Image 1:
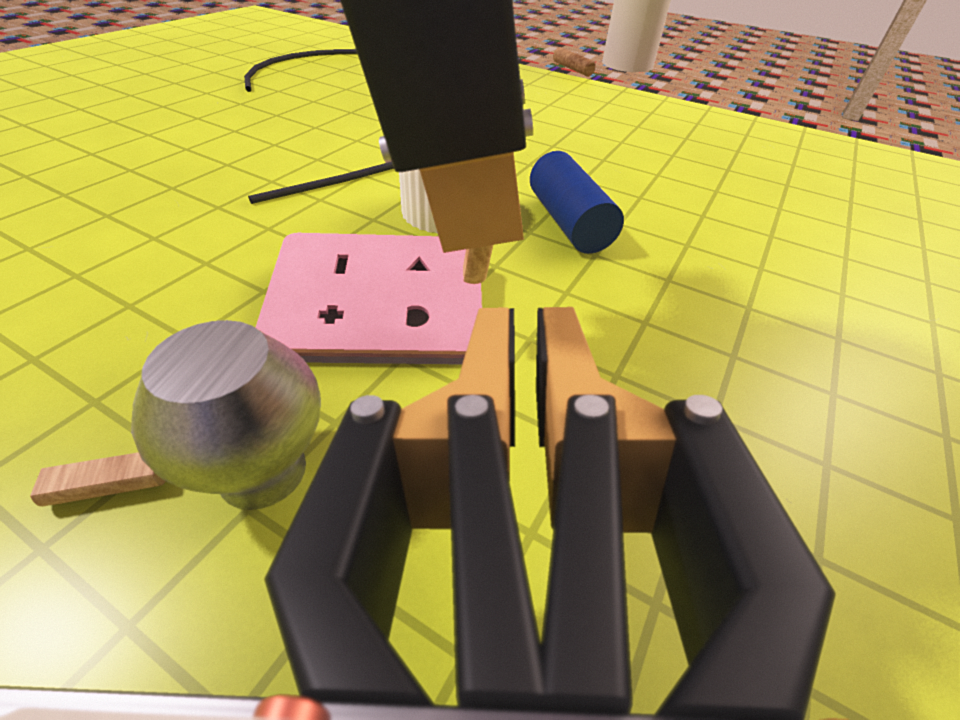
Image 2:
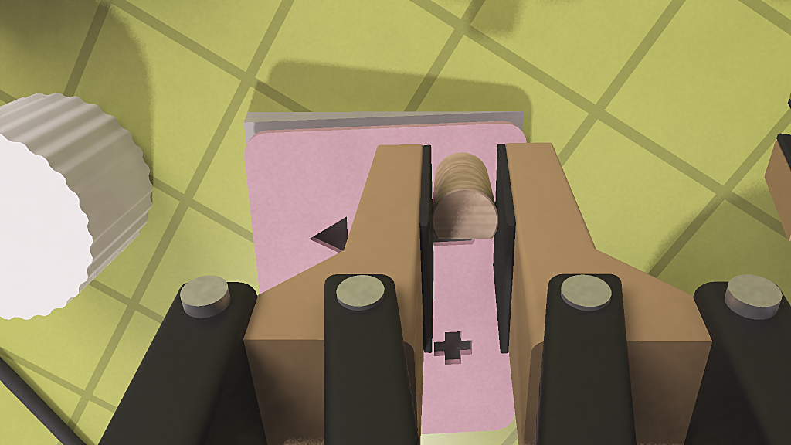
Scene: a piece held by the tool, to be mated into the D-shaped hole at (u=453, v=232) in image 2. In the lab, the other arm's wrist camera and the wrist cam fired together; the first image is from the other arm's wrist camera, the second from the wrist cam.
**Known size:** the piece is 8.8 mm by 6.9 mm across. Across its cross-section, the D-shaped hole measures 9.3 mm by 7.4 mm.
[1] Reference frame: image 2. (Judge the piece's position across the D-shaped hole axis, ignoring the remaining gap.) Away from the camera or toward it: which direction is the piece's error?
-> Toward the camera.

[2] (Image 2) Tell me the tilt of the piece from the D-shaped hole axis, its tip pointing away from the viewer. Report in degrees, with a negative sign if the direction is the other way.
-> 8

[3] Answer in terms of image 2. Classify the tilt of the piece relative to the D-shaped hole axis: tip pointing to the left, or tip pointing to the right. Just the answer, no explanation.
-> Right

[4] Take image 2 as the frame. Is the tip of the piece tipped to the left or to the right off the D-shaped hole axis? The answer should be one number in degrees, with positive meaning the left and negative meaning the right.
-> -4

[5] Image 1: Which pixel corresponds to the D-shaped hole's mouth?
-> (414, 316)

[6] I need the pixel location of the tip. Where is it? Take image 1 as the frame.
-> (471, 275)

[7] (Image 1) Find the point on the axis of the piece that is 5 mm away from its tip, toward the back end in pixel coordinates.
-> (474, 261)

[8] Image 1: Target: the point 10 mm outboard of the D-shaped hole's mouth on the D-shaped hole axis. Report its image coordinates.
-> (413, 294)

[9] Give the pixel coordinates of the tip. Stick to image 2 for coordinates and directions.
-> (461, 178)

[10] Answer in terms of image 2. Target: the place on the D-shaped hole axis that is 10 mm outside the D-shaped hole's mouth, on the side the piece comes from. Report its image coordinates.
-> (460, 254)

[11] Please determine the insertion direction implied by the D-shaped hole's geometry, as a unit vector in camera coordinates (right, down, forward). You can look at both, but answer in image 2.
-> [-0.05, -0.39, 0.92]

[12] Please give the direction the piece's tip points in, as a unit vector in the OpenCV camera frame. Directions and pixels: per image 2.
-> [0.07, -0.28, 0.96]

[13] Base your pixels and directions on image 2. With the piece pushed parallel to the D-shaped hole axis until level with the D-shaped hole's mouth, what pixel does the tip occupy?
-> (449, 147)

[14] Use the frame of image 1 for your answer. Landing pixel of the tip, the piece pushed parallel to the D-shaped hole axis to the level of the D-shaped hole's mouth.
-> (469, 314)

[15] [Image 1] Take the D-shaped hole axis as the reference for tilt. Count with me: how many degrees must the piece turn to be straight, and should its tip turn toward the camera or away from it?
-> 6 degrees, away from the camera.

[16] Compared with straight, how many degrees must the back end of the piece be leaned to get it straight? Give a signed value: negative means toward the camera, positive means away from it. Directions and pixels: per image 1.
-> -6°
